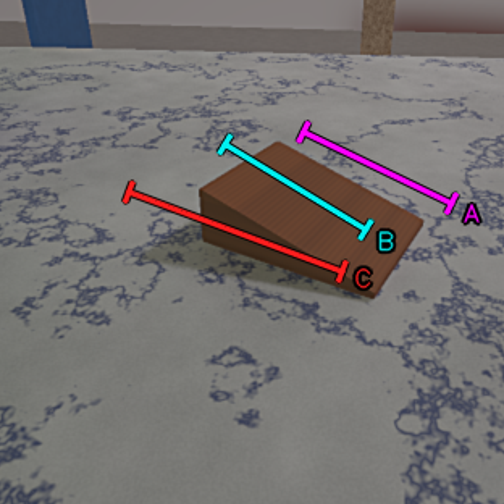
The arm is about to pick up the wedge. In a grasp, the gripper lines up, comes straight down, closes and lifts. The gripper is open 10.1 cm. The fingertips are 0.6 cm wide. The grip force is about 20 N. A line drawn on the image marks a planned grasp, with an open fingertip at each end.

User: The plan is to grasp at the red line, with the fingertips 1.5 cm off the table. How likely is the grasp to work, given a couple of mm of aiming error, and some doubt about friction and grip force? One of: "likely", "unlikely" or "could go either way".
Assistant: unlikely
